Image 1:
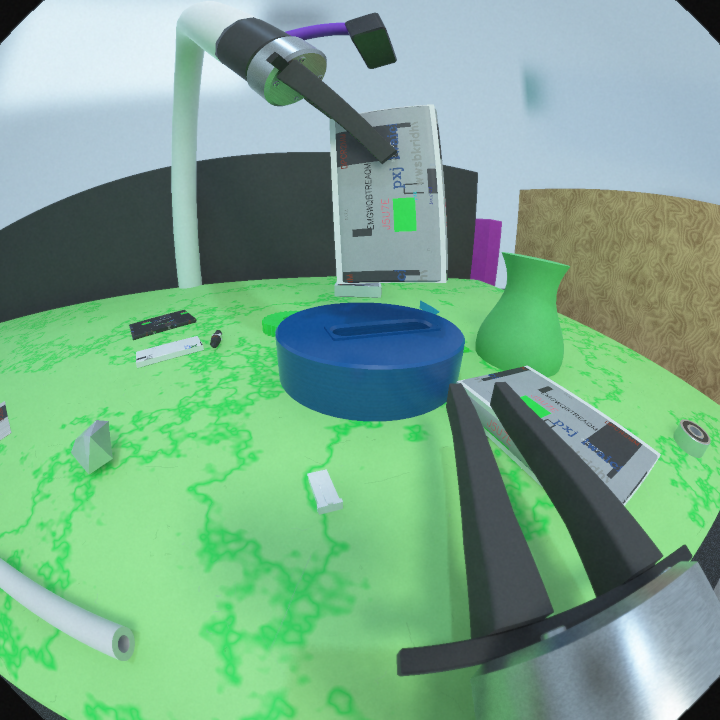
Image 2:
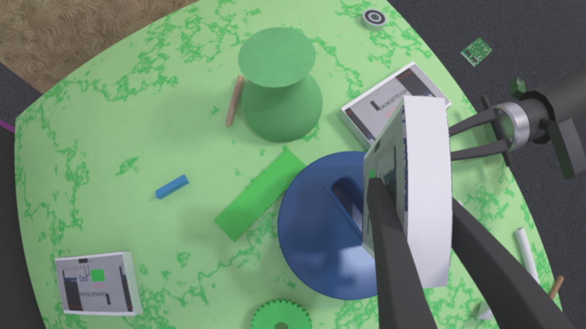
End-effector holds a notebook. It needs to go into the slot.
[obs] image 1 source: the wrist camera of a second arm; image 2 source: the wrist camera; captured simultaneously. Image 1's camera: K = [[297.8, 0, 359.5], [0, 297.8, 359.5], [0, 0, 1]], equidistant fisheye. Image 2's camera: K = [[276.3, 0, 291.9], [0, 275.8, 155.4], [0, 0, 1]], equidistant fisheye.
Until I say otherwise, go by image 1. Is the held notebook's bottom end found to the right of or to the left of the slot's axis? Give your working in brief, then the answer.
Leading end at (393, 281), slot at (383, 326)
Gap along the axis ≈ 33.0 mm
Pushed straight in, it lands at (390, 328)
Its miss has a component of 6.5 px to the right
Scale that way ≈ 1.42 px/mm
Offset = 6.5 / 1.42 = 4.6 mm
Answer: right
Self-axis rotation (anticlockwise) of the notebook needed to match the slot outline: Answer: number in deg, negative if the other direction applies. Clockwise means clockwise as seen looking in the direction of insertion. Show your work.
Across its leading end, its midline runs from (342, 283) to (447, 282)
Matched to the slot, that would run from (341, 285) to (437, 280)
So it's rolled about 38° clockwise
Answer: 38
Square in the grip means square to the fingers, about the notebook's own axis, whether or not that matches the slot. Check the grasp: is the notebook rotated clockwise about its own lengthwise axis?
yes
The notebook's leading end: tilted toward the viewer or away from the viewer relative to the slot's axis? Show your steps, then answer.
If it were straight, the notebook would be seen about 80° from end-on
It's seen about 87° from end-on
Its rear end leans 87 - 80 = 7° away from the viewer, so its leading end points toward the viewer
Answer: toward
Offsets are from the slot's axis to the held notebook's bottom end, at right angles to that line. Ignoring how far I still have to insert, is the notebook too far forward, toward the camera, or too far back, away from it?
It's too far forward.
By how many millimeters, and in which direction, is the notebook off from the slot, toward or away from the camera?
4.2 mm toward the camera
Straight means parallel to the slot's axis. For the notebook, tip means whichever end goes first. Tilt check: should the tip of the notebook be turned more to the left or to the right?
left
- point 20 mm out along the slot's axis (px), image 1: (385, 298)
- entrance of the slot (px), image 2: (361, 212)
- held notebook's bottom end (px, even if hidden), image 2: (374, 201)
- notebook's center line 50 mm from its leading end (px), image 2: (388, 198)
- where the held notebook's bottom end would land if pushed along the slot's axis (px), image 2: (364, 206)
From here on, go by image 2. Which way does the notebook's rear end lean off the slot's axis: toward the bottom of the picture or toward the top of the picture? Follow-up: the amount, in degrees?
down, 6 degrees
